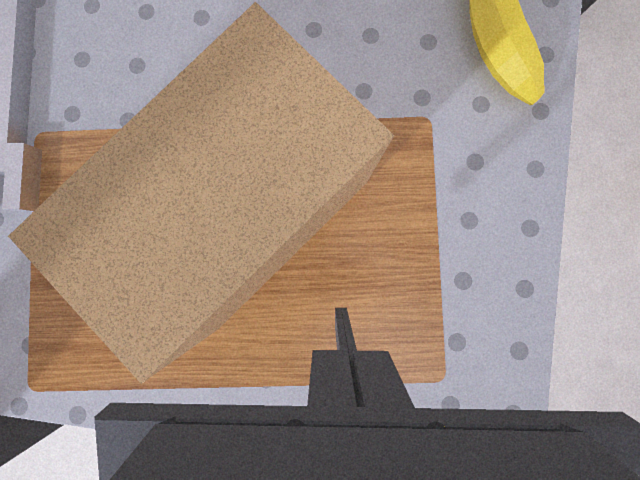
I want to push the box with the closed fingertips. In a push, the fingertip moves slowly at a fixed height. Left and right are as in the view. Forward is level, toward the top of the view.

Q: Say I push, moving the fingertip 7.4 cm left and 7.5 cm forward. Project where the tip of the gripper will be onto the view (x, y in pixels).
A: (223, 197)

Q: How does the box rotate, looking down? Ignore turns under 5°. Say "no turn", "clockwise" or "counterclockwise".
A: no turn
